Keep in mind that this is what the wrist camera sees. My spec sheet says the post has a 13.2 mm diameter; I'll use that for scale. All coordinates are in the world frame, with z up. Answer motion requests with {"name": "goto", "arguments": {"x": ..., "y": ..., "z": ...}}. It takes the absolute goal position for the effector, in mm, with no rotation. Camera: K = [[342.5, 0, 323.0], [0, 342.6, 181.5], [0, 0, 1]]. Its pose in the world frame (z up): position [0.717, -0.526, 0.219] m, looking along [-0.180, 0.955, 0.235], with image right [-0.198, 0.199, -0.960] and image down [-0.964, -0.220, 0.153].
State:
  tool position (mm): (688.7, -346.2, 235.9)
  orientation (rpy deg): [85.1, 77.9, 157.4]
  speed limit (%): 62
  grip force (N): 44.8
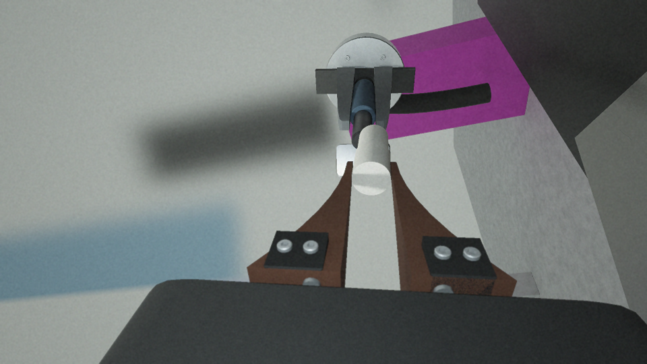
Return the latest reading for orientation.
[85.1, 77.9, 157.4]
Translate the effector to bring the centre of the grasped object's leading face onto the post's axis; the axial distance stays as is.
{"name": "goto", "arguments": {"x": 687.7, "y": -346.0, "z": 243.3}}
